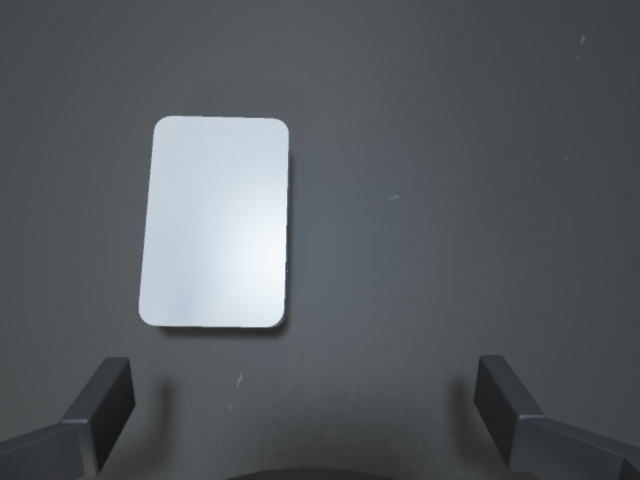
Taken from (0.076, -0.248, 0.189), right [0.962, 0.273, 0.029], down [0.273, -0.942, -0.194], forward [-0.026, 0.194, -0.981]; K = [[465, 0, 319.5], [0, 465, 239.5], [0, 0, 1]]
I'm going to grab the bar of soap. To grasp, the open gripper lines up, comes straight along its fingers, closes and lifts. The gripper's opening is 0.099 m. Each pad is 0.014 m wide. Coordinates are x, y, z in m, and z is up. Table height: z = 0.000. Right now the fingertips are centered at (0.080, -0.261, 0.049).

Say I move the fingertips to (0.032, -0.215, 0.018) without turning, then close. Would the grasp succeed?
Yes.
